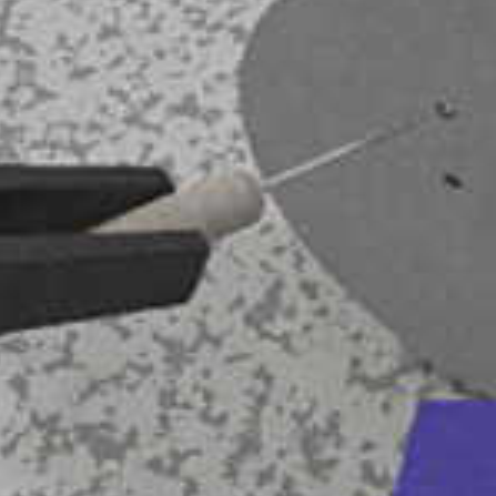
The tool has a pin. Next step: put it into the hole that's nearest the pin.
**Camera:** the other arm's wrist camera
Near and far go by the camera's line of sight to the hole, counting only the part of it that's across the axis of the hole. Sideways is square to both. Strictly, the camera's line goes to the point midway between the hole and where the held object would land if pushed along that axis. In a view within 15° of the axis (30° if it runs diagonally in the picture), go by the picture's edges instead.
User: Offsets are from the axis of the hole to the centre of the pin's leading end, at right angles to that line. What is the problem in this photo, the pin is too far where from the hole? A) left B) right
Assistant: A
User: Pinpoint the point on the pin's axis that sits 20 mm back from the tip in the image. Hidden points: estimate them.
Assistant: (317, 163)
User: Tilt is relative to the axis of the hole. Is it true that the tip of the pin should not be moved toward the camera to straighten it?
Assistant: Yes
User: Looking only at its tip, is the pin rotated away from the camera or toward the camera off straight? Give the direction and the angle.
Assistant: Toward the camera, 18°
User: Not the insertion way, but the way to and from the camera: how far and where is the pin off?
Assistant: 1.8 mm too close to the camera
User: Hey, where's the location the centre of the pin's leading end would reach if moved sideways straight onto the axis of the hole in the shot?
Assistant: (436, 124)
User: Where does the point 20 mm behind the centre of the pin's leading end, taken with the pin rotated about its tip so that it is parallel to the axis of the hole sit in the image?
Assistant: (369, 200)
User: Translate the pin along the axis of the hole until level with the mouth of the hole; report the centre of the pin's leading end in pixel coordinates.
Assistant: (440, 101)
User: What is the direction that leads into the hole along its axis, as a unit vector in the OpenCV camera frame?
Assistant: [0.41, -0.69, 0.60]
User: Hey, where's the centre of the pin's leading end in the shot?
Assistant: (431, 112)
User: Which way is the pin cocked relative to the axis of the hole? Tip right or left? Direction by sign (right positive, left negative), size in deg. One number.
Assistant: 29
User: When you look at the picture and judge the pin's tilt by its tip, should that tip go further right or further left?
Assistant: The tip should go further left.
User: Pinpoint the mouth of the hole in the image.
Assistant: (445, 112)
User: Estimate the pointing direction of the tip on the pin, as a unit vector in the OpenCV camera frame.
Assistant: [0.85, -0.40, 0.33]
